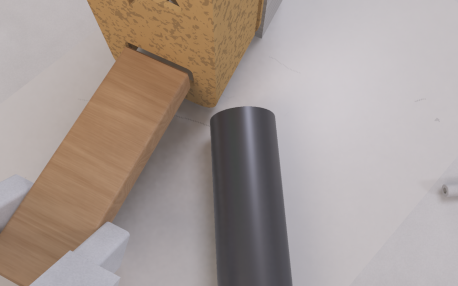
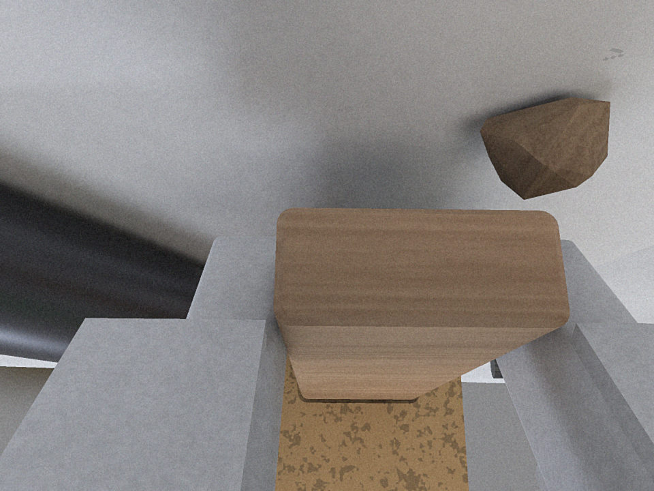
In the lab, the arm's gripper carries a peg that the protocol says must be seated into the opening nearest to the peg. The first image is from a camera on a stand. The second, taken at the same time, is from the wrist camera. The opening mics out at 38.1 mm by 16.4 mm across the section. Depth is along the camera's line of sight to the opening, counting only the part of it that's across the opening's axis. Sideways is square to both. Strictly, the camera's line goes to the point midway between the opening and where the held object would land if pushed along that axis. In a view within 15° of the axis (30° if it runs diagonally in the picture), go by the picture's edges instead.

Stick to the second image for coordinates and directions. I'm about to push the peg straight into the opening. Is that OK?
Yes. It's lined up and straight, so push it straight in.
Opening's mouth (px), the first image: (160, 64)
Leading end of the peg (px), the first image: (159, 66)
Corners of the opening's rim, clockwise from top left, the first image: (125, 42), (190, 71), (193, 86), (132, 59)
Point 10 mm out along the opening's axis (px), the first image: (150, 79)
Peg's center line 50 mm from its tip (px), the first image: (109, 146)
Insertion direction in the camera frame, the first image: [0.44, -0.84, 0.31]
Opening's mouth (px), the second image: (358, 374)
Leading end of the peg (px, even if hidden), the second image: (358, 374)
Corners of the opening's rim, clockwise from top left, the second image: (301, 348), (415, 349), (417, 400), (300, 399)
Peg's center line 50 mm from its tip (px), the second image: (372, 350)
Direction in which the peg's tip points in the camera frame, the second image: [-0.01, 0.33, 0.94]
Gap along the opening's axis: 1.1 mm
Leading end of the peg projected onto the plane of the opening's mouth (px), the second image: (358, 374)
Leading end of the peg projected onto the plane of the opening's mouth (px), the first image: (160, 64)
